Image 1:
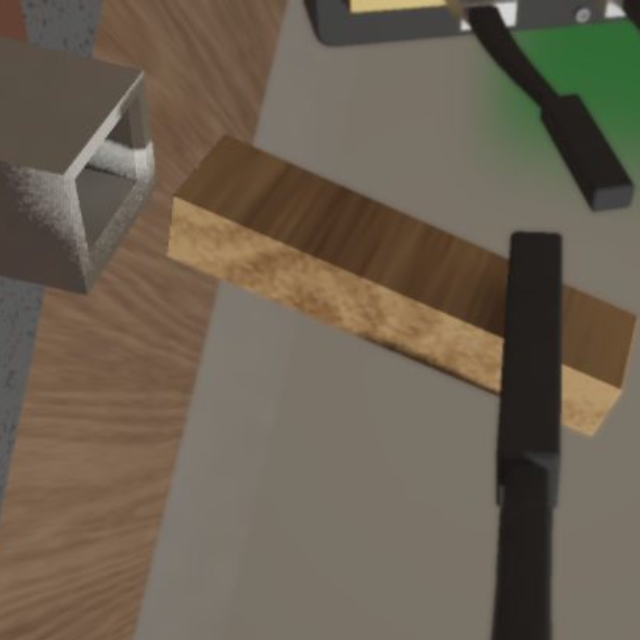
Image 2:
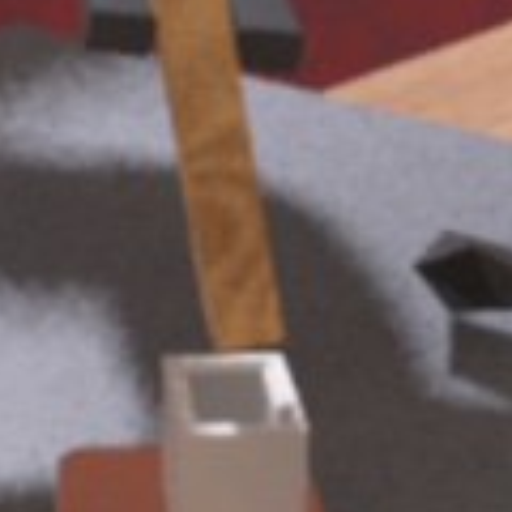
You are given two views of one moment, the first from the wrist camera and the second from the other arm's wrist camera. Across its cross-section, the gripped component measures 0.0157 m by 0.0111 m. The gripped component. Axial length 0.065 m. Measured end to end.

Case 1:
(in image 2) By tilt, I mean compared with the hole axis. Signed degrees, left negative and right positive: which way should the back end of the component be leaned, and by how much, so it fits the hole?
+10°
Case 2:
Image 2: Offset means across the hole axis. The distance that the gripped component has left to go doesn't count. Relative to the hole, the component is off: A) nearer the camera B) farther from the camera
B
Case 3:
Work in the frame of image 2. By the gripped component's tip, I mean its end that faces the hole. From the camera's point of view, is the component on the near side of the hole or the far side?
The far side.
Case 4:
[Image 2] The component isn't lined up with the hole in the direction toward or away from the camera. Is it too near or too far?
Too far
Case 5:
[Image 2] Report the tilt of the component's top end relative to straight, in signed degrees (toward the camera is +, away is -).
-4°
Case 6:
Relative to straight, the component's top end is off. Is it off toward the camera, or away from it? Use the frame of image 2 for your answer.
away
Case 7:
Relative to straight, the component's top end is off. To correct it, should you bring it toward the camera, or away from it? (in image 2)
toward
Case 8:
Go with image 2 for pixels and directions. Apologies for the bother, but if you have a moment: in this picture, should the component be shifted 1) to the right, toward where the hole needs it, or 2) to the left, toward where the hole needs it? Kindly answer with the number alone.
2
